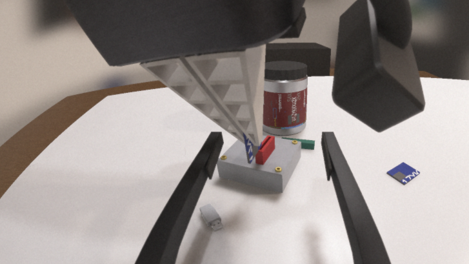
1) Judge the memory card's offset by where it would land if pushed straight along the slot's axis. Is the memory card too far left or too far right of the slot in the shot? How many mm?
Left, 9 mm
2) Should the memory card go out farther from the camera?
Yes
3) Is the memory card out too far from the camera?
No
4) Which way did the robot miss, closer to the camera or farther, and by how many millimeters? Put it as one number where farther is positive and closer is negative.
-20 mm
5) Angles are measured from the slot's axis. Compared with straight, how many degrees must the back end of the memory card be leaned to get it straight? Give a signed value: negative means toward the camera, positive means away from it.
+9°
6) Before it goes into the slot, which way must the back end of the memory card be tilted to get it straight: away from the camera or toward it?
The back end must be tilted 9° away from the camera.
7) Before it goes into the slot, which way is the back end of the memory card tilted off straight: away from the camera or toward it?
The back end is tilted 9° toward the camera.
